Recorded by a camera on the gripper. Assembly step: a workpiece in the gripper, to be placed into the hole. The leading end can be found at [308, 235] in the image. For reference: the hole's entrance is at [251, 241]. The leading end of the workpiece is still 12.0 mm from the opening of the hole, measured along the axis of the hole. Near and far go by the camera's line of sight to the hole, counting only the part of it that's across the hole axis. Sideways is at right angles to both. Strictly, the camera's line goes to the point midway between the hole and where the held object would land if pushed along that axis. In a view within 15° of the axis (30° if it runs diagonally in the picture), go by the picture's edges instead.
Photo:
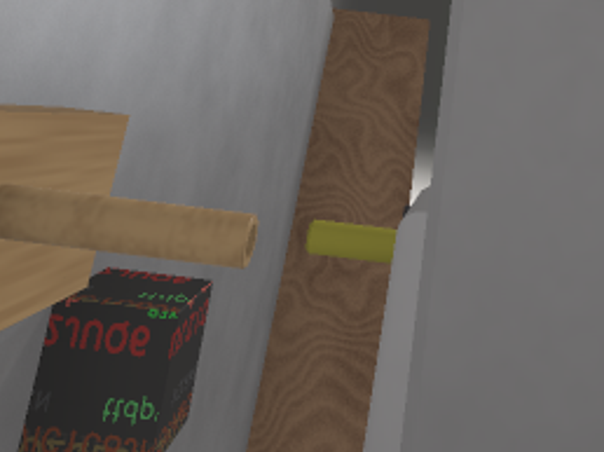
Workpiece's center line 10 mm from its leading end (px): [356, 241]
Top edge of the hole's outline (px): [255, 223]
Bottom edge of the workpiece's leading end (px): [306, 249]
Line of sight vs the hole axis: 78°
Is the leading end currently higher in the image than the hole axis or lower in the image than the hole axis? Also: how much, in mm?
2 mm higher
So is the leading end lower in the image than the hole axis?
No
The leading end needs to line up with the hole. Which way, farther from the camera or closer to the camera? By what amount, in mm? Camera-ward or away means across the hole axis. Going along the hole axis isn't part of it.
Can't tell exactly from this view: somewhere between 1 mm closer and 9 mm farther. A closer look or another angle would help.
